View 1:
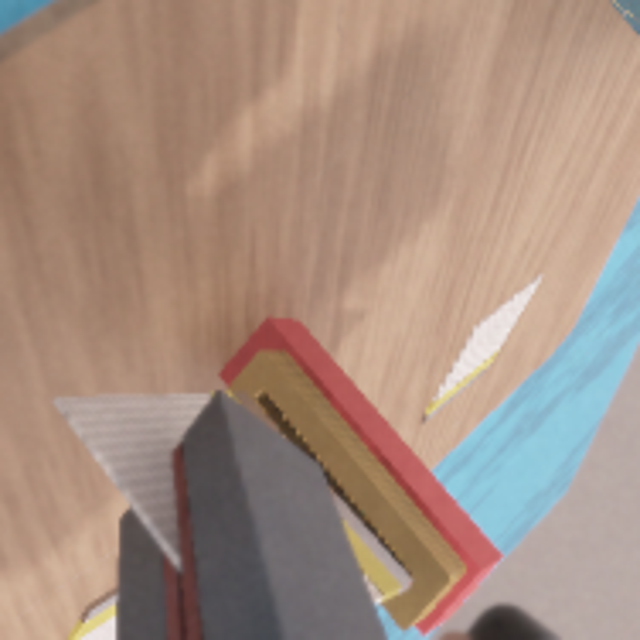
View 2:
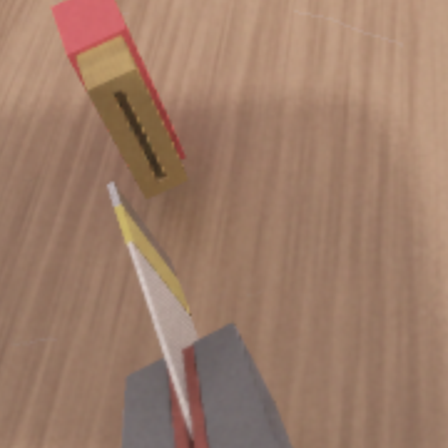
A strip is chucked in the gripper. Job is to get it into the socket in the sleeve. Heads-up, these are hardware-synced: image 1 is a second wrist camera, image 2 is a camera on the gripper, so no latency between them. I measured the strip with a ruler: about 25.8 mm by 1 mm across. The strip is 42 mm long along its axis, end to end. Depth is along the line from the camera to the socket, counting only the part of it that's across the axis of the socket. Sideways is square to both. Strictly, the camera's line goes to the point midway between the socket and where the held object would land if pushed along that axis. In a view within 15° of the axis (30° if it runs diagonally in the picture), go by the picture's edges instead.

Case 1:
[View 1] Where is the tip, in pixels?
[321, 483]
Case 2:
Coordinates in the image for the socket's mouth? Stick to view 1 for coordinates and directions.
[327, 480]
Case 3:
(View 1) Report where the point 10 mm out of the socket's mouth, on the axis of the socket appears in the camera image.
[299, 487]
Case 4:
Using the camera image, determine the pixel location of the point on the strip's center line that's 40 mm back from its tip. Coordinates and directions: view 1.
[156, 518]
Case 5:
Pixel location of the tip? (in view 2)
[140, 224]
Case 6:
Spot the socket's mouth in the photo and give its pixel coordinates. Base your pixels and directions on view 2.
[141, 138]
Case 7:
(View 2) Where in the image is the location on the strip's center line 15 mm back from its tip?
[172, 314]
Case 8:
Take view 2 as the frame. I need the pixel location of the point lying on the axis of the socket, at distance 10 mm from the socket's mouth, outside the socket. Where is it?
[159, 184]
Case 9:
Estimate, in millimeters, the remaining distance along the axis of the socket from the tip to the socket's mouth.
17 mm
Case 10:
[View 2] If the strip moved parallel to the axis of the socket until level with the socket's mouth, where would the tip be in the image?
[111, 141]
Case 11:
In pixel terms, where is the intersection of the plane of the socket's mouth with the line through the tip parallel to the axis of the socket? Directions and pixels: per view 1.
[367, 472]
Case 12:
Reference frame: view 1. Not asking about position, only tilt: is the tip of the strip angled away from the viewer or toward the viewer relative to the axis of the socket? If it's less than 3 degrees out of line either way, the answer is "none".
none
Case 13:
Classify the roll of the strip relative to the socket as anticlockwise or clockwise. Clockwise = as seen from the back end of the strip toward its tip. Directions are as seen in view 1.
Anticlockwise
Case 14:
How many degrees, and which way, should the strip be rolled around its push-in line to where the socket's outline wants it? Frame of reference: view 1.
4° clockwise.
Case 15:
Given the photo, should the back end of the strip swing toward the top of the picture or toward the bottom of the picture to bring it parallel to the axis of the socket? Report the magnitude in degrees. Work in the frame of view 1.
Down, 1 degree
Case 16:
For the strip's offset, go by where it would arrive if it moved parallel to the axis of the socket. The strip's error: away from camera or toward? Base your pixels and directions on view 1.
Toward the camera.
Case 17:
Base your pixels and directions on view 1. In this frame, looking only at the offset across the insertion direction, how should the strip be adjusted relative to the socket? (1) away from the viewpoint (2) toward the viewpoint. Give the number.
1
